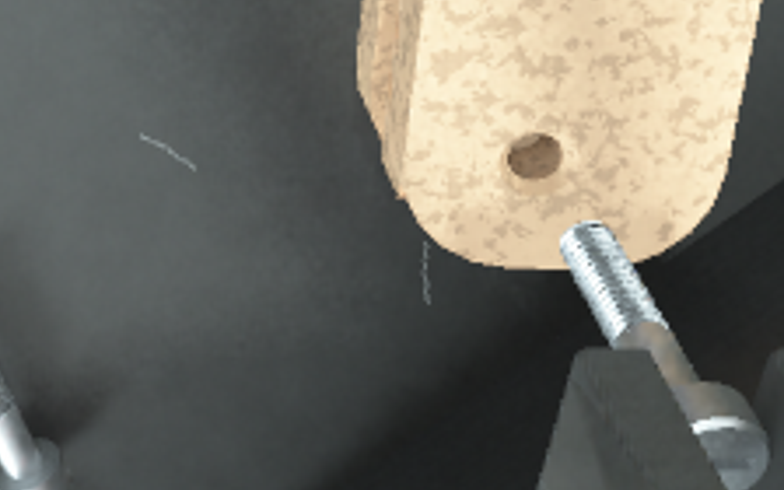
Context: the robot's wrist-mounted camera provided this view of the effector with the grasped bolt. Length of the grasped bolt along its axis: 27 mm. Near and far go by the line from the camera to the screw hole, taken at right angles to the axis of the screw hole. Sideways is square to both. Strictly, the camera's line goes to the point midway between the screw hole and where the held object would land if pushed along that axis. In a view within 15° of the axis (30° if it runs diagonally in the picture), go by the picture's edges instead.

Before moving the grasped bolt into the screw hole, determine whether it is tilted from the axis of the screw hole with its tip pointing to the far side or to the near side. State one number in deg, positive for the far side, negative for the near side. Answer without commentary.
-9
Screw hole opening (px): (538, 162)
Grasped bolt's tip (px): (585, 239)
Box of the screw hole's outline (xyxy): [510, 139, 566, 185]
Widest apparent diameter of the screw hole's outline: 56 px
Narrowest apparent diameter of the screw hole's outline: 46 px
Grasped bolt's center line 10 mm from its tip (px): (628, 316)
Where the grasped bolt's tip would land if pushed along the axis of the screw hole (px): (539, 163)
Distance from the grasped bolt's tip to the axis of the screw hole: 0.1 mm
